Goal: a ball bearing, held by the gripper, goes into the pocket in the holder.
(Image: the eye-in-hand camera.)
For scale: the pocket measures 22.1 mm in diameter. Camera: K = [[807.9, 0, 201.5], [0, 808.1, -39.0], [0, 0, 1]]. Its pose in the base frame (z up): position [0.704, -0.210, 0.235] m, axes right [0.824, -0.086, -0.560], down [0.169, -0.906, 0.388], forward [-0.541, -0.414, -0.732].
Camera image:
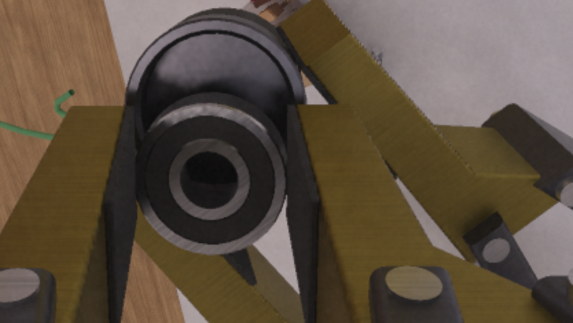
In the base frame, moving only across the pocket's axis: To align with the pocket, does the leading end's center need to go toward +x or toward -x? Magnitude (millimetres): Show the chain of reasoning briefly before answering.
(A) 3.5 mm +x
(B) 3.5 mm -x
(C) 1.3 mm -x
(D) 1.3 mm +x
Move to the right ≈ 0.0 mm, along [0.87, -0.05, -0.49]
Move toward the bottom of the picture ≈ -7.7 mm, along [0.17, -0.91, 0.38]
x: 0.0 × 0.87 + -7.7 × 0.17 = -1.3 mm
=> C

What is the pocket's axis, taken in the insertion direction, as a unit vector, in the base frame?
[-0.47, -0.41, -0.78]

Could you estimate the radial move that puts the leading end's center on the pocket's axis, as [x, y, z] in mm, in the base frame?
[-1.2, 7.0, -2.9]

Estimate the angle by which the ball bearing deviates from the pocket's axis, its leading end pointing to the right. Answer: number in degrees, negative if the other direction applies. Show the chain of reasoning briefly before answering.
Leading end at [213, 164]
10 mm back along its center line: [206, 189]
If it were straight, that would be at [208, 184]
The difference has a component of 2.0 px to the left
At about 7.56 px/mm, that's 2.0 / 7.56 = 0.3 mm
Its rear end leans asin(0.3 / 10) = 2° that way, so its leading end points to the right
=> +2

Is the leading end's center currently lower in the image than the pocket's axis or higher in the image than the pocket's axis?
lower

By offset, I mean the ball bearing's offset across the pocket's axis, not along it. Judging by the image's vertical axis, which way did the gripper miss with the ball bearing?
Down
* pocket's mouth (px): [214, 110]
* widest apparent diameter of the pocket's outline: 153 px
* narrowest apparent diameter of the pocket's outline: 149 px
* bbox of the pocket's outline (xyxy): [139, 34, 290, 186]
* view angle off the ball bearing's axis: 20°
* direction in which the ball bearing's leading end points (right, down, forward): [0.12, -0.08, 0.99]
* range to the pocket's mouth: 11.9 cm
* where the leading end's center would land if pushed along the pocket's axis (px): [214, 163]
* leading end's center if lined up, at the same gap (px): [214, 111]
